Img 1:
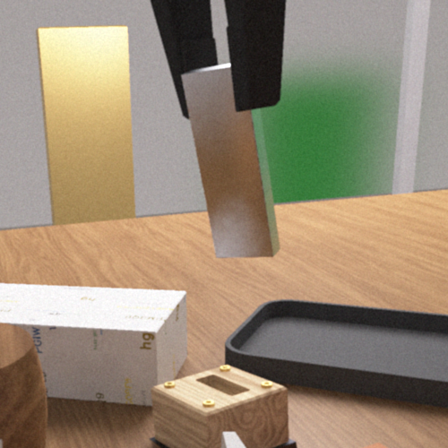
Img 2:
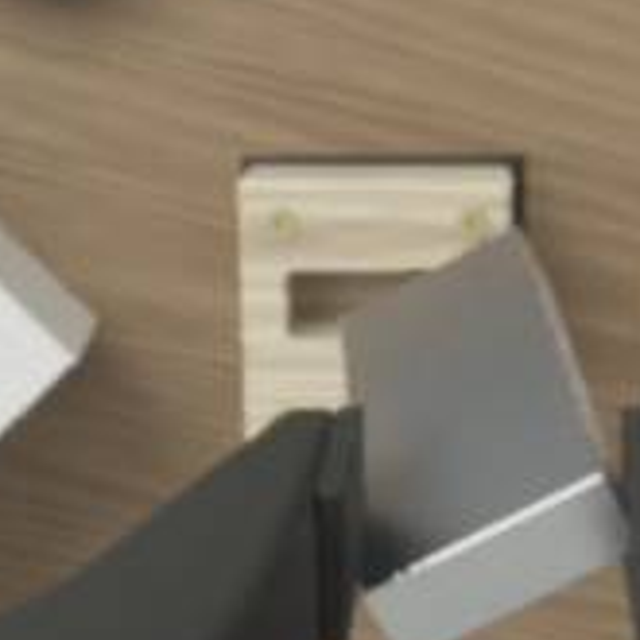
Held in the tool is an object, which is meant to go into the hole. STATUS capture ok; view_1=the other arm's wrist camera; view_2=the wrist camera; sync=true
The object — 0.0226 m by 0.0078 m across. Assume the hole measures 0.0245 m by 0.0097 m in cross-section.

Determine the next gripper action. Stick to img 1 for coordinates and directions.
Tilt the object's tail end 6.8° to the right and 10.5° further from the camera, pivoting on its tip. Turn it 27.8° clockwise, as seen from its tail end. Shift the object 12.2 mm to the left and 2.5 mm further from the camera. Then slide it straight in.

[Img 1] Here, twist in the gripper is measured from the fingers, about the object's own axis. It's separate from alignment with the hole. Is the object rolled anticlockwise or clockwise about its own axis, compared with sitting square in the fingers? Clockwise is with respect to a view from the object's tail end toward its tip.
anticlockwise

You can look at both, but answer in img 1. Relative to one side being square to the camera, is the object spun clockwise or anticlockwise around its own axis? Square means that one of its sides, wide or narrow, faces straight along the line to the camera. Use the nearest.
clockwise
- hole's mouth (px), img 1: (222, 384)
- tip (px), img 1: (247, 253)
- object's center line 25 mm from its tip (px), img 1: (236, 187)
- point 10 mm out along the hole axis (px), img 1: (220, 360)
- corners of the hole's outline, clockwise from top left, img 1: (194, 379), (213, 374), (251, 389), (231, 396)
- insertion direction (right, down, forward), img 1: [0.08, 0.96, 0.27]
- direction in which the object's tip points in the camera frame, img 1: [0.22, 0.88, 0.42]
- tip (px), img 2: (443, 299)
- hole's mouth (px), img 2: (373, 303)
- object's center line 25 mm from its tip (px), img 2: (461, 385)
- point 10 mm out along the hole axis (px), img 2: (371, 314)
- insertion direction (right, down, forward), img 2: [-0.03, -0.24, 0.97]
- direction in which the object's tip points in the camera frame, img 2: [-0.10, -0.43, 0.90]
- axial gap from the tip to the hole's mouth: 51.8 mm
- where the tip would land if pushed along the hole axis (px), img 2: (442, 244)
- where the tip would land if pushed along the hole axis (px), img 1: (253, 385)
